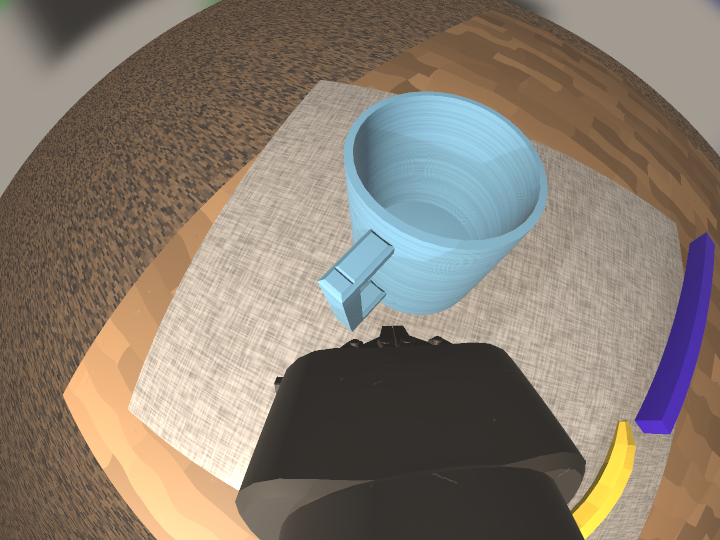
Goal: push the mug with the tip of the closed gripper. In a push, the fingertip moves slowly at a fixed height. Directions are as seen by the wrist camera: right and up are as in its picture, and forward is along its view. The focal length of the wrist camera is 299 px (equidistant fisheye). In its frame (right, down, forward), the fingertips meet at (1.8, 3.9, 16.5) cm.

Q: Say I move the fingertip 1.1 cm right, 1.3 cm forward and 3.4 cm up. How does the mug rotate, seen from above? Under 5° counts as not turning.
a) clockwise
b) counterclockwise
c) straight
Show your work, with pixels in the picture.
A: The push goes from (392, 339) to (408, 279).
In the picture, it goes mostly up.
The center of mass is at (422, 229). Projected to the push's height, it's at (415, 251).
The push's line passes through the center of mass.
Pushing up, through the center of mass, slides it with almost no turn.
Answer: c

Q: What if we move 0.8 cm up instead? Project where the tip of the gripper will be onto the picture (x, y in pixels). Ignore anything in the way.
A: (392, 326)

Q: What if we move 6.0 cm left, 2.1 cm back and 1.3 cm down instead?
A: (279, 372)

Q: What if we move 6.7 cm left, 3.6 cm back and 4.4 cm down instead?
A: (263, 435)
